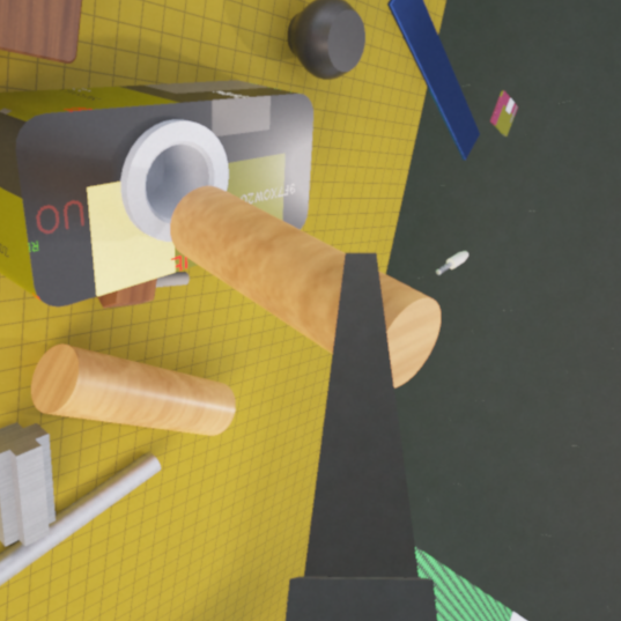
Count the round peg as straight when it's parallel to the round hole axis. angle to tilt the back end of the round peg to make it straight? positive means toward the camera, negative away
-2°
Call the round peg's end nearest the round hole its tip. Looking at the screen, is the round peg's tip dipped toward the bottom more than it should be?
No
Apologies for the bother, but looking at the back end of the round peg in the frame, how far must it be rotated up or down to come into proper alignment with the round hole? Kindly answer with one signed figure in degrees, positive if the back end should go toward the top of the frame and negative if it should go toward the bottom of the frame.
+5°
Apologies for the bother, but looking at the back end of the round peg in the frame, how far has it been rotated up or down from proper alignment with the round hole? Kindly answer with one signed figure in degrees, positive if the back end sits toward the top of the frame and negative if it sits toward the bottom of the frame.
-5°
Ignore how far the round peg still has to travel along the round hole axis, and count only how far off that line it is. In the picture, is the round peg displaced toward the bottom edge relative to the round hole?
Yes
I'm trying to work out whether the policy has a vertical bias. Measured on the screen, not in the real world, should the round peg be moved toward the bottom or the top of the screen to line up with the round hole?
Top
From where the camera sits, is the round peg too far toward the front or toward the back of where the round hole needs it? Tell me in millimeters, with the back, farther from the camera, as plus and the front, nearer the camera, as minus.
+5 mm
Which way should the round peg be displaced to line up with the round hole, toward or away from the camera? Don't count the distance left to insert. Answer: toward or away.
toward
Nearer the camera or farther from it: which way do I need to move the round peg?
Nearer the camera.
